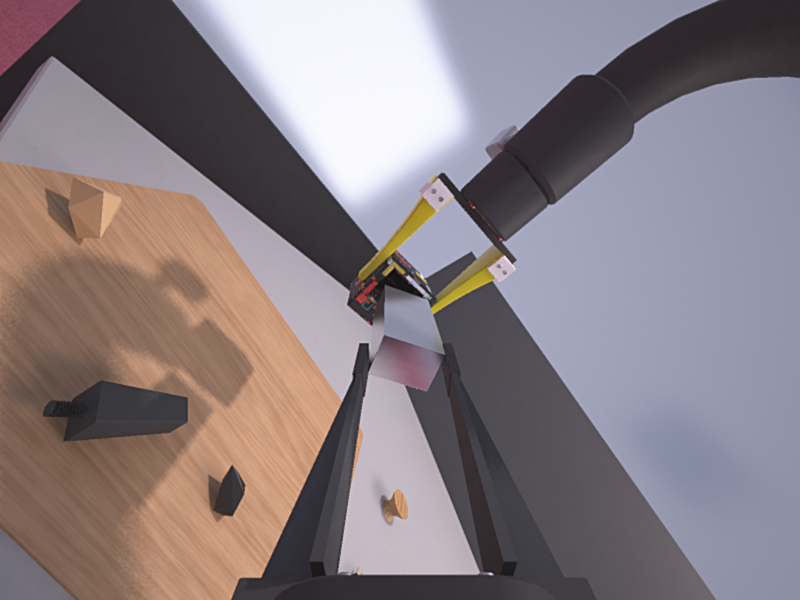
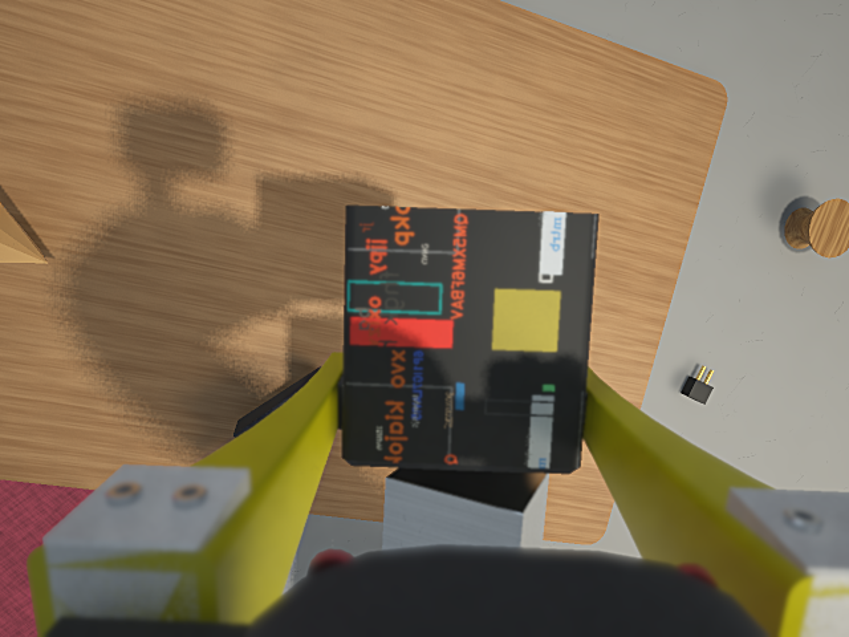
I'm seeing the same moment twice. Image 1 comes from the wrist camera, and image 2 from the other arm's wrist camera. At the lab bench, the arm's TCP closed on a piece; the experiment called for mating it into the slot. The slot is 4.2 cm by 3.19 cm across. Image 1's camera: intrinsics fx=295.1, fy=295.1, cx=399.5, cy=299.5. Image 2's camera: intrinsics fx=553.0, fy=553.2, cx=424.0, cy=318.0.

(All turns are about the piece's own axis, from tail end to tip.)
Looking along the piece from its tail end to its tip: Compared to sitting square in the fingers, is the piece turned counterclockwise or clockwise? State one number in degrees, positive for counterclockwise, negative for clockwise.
-21
